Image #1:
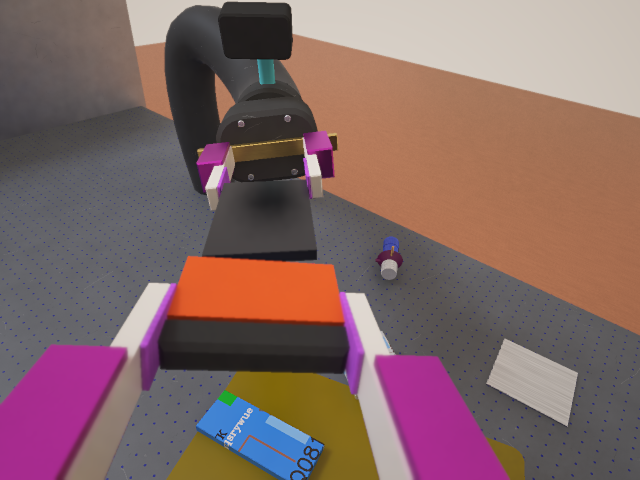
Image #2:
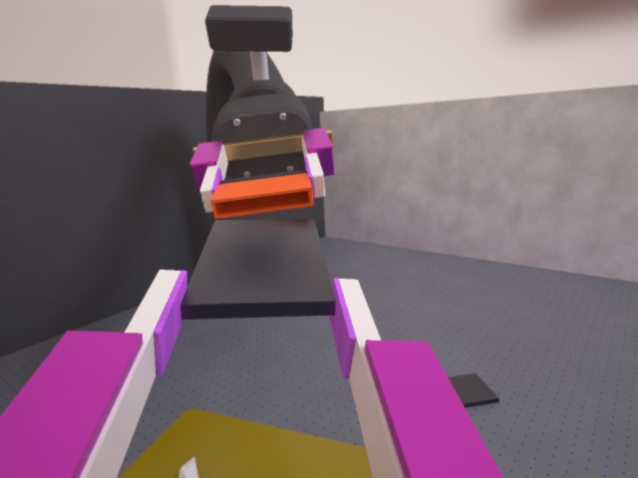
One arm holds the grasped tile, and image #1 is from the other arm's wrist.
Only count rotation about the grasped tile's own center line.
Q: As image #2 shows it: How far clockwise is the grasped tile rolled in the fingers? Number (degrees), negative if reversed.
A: -5
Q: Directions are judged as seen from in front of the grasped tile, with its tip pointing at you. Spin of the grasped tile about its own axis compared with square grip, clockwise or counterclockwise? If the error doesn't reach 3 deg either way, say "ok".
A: Clockwise
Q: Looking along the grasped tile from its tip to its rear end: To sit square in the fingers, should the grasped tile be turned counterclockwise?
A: Yes
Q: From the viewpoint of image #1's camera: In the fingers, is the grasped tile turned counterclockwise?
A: No
